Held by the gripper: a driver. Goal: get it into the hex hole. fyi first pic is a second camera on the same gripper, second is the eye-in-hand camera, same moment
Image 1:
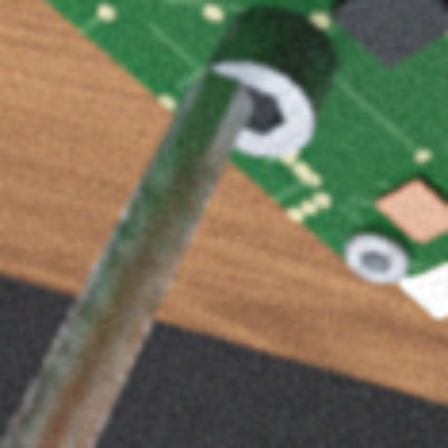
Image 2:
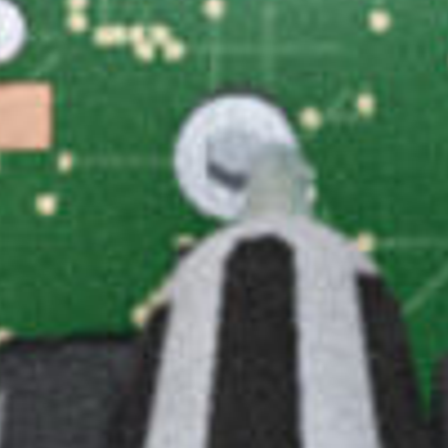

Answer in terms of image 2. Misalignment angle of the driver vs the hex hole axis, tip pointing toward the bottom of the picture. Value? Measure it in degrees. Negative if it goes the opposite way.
0
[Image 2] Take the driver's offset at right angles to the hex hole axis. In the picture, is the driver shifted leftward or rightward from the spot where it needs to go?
It's shifted rightward.
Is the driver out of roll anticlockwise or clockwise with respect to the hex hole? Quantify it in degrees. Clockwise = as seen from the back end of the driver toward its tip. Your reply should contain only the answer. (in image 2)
0°
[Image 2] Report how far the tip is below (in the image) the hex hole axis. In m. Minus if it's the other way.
0.0008
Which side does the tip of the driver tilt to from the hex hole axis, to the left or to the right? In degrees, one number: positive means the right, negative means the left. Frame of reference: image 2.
0
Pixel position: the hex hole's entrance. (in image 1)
(253,110)
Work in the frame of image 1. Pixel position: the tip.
(223,92)
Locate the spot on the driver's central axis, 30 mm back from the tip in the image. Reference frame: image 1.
(91,357)
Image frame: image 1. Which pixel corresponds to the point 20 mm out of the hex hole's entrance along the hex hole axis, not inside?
(174,277)
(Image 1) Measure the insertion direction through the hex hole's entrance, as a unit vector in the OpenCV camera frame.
[0.43, -0.64, 0.64]
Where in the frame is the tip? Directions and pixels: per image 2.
(276,171)
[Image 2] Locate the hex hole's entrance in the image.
(236,158)
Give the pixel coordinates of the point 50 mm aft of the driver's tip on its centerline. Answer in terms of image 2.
(276,362)
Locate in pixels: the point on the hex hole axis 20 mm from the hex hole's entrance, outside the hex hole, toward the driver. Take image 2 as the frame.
(230,216)
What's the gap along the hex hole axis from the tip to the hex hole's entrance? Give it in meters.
0.0016 m
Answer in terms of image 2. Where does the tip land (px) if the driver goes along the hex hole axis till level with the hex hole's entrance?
(276,167)
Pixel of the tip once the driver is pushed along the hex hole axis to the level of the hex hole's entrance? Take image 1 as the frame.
(229,80)
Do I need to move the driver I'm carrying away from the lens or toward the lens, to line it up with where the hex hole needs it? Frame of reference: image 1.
I need to move it away from the lens.
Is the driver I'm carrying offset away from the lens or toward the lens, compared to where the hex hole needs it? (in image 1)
It's offset toward the lens.
